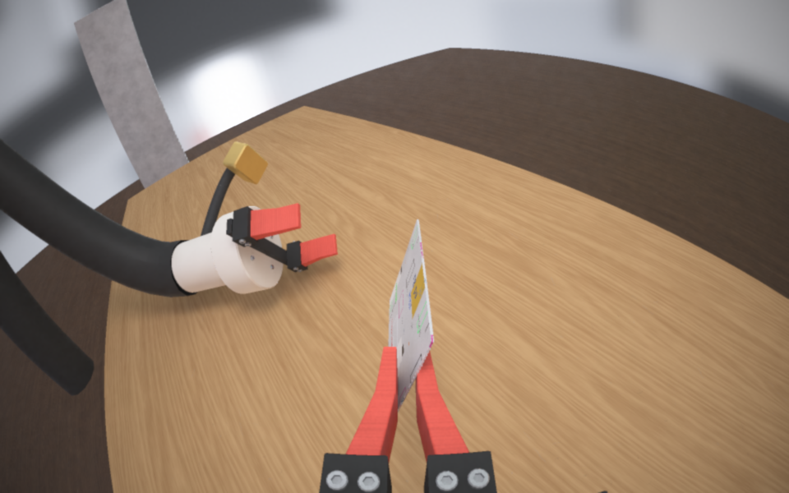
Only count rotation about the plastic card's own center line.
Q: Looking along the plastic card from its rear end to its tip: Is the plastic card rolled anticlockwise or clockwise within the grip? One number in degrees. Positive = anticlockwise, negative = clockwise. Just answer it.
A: -17.0

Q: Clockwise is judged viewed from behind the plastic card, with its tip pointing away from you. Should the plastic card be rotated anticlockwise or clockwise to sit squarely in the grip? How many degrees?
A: Anticlockwise, 17.0 deg
